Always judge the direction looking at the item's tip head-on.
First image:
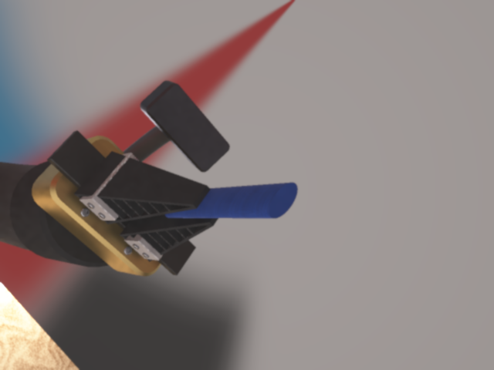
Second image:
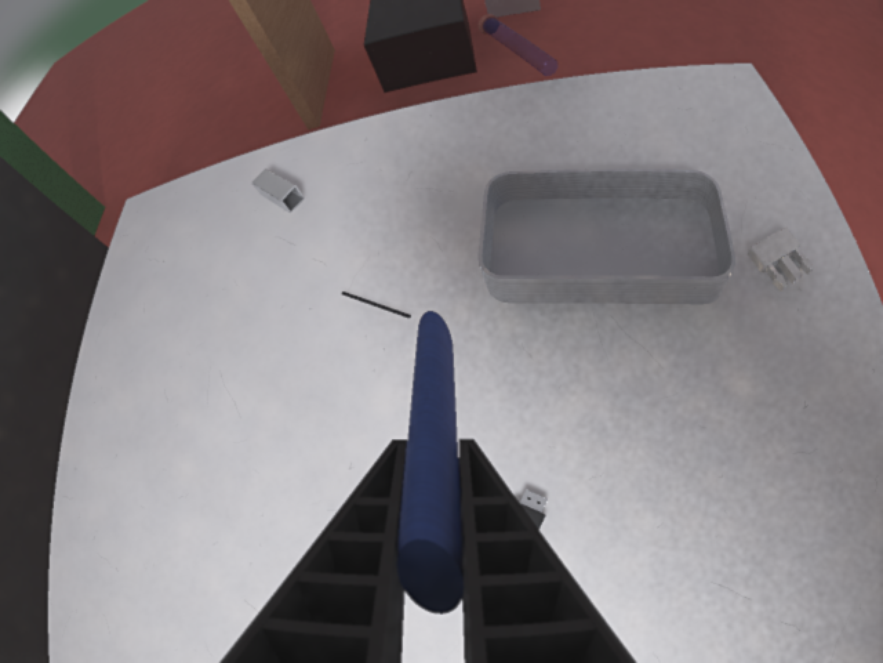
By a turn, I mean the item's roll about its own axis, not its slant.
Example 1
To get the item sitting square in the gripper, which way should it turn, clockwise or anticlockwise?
anticlockwise
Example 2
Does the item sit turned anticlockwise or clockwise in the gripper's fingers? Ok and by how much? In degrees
9° clockwise
